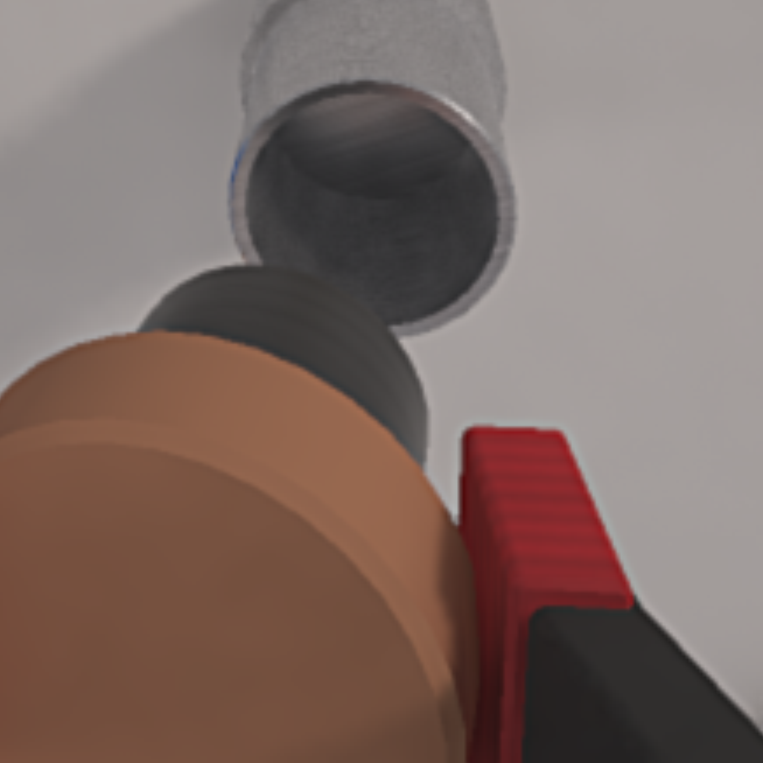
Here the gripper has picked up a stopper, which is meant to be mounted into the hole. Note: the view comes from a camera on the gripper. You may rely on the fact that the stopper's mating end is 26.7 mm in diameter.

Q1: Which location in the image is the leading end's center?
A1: [274, 405]

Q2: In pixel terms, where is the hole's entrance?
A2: [369, 211]

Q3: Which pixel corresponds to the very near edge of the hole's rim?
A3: [377, 94]

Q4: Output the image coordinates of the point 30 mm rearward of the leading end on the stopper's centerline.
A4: [176, 647]

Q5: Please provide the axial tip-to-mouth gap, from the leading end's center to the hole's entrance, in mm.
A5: 42.1 mm

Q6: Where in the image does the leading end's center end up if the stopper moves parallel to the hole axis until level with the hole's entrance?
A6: [298, 198]

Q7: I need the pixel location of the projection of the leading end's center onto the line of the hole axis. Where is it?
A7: [368, 424]

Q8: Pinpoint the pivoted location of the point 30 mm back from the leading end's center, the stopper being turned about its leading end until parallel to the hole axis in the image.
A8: [244, 655]

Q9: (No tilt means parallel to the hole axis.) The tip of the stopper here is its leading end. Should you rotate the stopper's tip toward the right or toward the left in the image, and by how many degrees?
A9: Toward the left, 9°

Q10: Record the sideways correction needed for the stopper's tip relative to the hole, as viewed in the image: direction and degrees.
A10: Left, 9°

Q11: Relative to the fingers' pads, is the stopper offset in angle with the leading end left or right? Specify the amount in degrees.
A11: Right, 15°

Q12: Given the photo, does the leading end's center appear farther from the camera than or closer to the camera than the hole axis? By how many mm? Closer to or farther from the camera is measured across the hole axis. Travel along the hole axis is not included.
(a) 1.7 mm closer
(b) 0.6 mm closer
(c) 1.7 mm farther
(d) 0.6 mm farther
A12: b

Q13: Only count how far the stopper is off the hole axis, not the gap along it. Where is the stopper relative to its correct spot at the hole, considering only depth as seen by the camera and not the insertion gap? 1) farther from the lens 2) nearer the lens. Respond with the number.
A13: 2

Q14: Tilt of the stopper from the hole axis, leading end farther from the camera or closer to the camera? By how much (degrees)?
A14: Closer, 1°

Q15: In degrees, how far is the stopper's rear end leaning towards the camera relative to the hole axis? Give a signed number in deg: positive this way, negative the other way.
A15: -1
